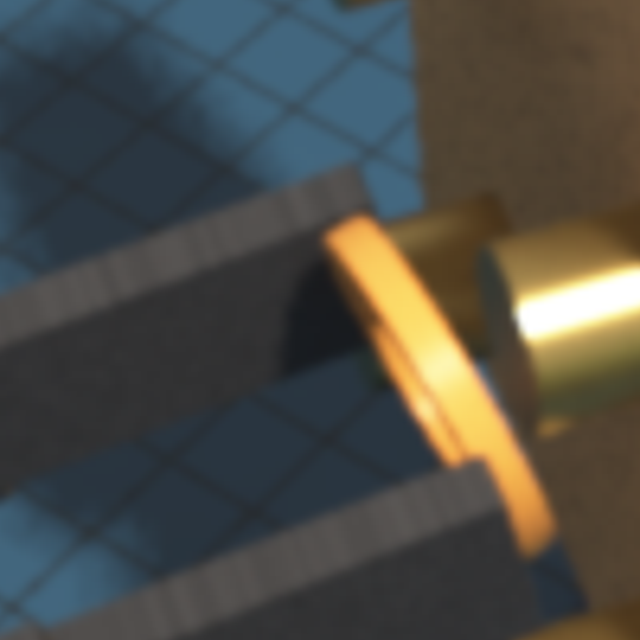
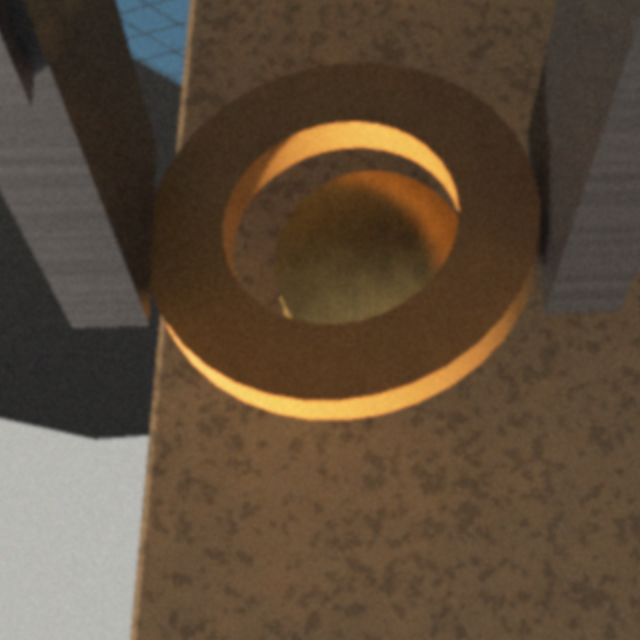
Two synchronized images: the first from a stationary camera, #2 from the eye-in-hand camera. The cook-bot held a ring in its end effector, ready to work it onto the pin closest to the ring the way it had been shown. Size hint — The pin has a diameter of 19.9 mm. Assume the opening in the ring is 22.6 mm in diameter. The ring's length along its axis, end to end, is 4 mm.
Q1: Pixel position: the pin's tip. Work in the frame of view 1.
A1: [508, 340]
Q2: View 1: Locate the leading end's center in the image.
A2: [457, 377]
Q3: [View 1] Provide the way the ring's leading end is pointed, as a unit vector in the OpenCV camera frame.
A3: [0.82, -0.49, 0.29]
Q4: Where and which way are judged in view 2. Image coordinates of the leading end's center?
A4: [346, 241]
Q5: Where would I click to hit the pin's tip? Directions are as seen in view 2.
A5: [373, 262]
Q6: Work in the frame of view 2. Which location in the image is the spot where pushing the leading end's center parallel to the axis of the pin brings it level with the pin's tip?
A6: [347, 260]
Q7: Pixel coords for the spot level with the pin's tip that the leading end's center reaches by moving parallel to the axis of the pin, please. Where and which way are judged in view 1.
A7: [517, 359]
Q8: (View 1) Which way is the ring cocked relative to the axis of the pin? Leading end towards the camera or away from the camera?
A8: Towards
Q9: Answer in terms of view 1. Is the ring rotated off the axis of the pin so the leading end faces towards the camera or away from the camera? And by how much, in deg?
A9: Towards, 5°
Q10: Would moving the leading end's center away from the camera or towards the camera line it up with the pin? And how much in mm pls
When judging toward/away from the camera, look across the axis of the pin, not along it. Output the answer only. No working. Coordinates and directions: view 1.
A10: Away, 1.6 mm
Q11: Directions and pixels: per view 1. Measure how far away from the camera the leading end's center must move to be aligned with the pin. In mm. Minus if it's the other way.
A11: 1.6
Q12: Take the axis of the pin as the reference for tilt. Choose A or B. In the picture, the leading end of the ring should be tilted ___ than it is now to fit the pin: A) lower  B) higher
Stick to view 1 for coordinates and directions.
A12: A
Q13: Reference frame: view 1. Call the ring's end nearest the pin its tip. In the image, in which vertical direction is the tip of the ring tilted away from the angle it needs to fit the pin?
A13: Up
